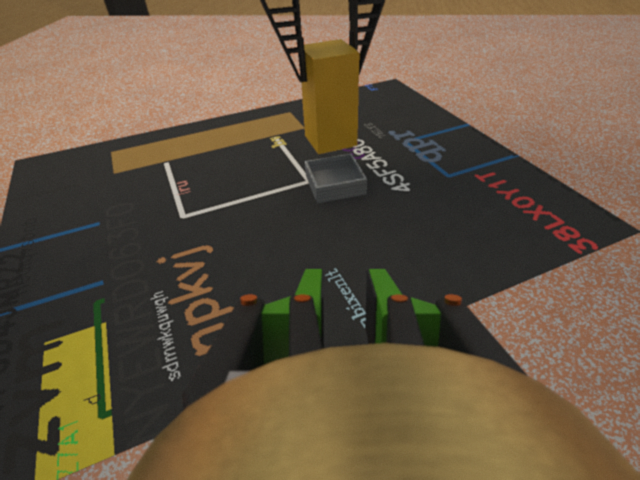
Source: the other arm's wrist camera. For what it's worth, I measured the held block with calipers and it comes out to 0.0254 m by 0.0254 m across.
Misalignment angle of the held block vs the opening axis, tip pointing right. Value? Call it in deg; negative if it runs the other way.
0
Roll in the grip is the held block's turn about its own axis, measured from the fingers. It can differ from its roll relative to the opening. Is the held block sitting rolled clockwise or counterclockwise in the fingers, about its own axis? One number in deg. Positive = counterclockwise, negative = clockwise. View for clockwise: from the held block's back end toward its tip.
6
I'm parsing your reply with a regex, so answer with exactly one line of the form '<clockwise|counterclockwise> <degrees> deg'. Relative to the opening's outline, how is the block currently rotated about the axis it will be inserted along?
counterclockwise 6 deg
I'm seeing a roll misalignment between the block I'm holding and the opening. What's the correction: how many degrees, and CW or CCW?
6° CW
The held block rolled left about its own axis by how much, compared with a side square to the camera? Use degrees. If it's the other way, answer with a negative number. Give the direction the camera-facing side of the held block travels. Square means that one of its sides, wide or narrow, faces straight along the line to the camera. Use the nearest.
-20
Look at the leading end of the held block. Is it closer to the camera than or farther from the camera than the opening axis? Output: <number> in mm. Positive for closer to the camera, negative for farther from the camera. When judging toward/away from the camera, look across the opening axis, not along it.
-9
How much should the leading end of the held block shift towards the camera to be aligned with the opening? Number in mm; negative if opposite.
9
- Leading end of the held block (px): [330, 140]
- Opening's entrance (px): [334, 169]
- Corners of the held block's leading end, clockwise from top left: [305, 135], [341, 128], [357, 146], [318, 154]
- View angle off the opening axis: 58 degrees
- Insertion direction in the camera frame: [0.03, 0.73, 0.69]
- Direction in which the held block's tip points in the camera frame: [0.03, 0.73, 0.69]
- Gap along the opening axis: 15 mm
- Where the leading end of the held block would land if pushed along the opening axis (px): [331, 162]
